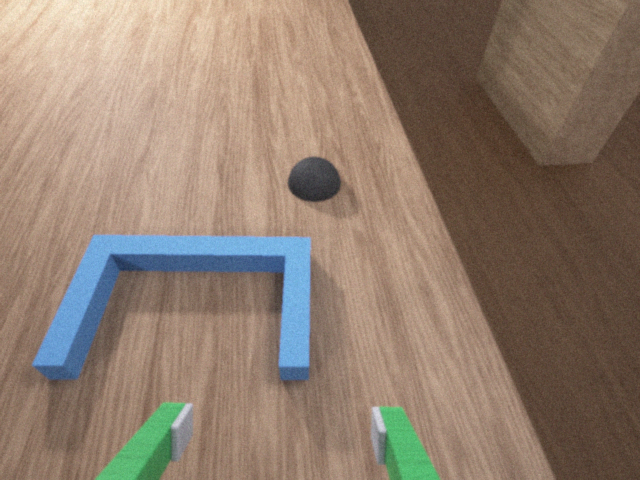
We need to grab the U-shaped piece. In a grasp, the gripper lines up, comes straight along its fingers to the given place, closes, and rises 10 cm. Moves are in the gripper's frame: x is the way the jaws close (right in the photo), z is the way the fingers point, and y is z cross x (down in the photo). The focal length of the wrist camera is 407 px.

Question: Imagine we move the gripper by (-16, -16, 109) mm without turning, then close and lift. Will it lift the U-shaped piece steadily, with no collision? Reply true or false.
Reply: true

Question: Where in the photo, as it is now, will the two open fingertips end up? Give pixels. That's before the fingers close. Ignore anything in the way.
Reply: (220, 302) and (322, 304)

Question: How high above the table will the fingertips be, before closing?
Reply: 12 mm
